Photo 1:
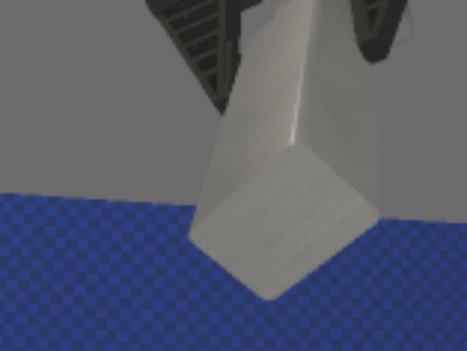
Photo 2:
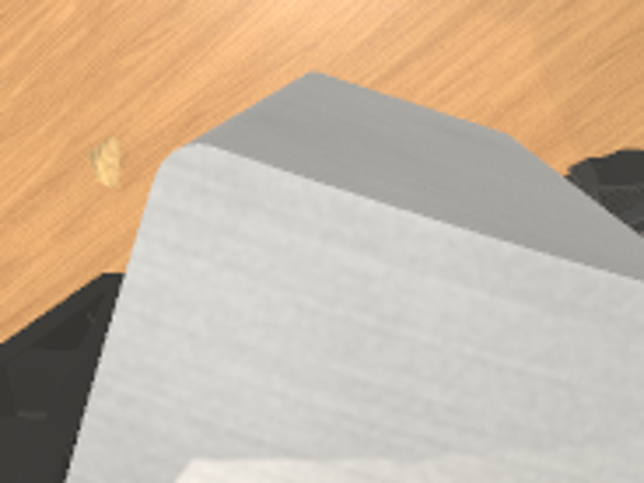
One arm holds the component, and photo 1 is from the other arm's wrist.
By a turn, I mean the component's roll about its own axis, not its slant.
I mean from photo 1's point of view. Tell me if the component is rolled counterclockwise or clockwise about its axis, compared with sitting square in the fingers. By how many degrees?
counterclockwise, 20.1°
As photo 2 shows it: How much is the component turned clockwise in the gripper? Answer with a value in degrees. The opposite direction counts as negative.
20.1
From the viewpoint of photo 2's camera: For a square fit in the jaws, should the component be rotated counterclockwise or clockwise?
counterclockwise
